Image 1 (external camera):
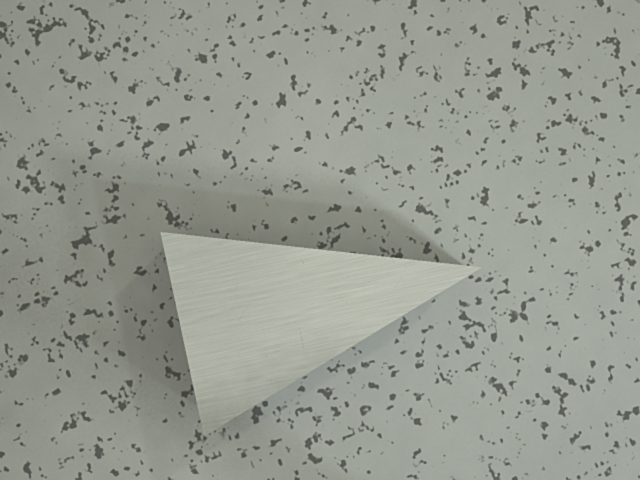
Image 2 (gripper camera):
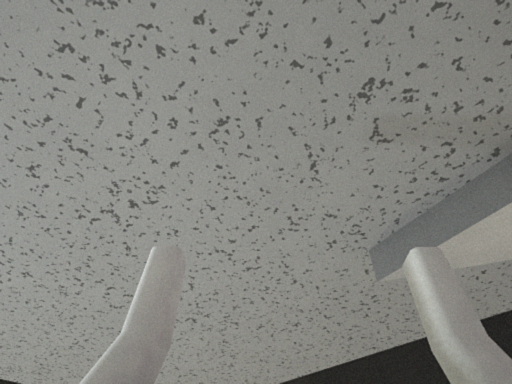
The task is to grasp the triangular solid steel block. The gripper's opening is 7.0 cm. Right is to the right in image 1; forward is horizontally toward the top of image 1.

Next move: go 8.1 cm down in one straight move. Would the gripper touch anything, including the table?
Yes
